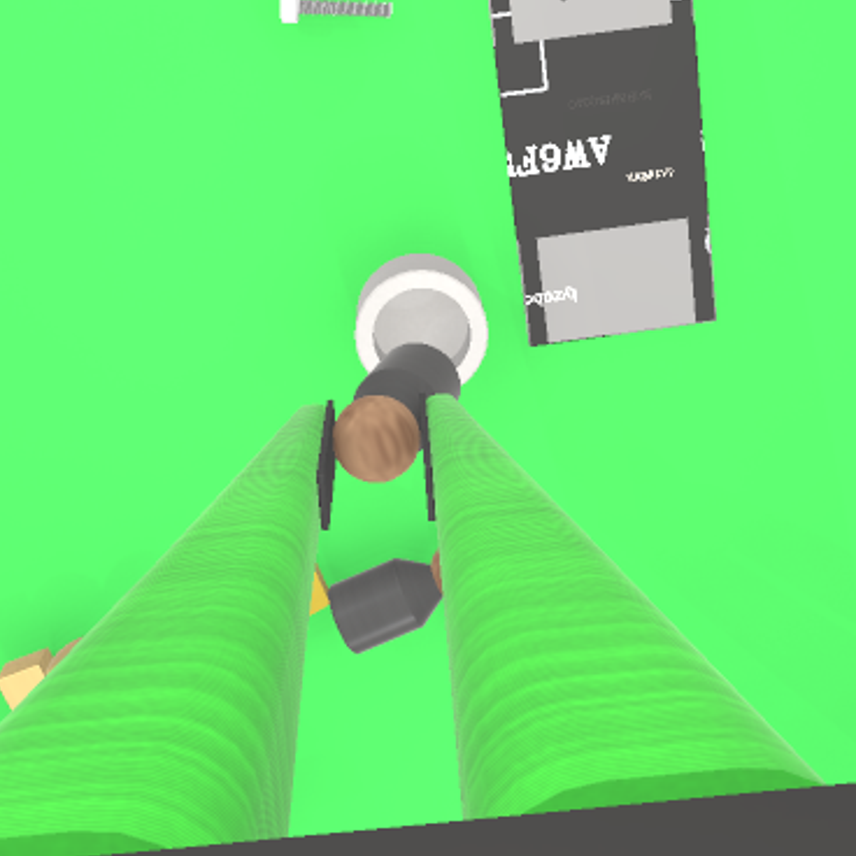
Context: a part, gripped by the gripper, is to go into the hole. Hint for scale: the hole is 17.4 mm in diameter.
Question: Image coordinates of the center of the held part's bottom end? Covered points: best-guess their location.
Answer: (418, 383)
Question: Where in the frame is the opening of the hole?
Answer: (421, 335)
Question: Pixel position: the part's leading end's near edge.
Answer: (415, 344)
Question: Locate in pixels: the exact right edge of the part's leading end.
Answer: (458, 383)
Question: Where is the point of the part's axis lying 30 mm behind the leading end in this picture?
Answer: (367, 449)
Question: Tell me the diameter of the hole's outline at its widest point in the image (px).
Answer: 98 px
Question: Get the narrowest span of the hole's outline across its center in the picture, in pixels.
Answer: 94 px
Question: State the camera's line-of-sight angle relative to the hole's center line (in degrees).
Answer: 15°
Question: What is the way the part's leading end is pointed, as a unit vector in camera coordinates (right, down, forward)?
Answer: [0.19, -0.30, 0.94]
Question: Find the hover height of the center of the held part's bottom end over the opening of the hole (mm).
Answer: 16.9 mm
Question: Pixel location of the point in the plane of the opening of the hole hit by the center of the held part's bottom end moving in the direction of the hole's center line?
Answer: (416, 354)
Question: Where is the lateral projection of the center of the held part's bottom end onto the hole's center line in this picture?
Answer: (424, 363)
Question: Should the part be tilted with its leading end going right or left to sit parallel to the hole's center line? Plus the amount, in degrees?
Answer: Left, 15°
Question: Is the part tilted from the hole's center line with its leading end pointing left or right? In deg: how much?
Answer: Right, 15°
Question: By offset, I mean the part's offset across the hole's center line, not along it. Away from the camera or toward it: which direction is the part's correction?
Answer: Toward the camera.
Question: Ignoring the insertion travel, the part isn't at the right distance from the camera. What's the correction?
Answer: Bring it closer to the camera.
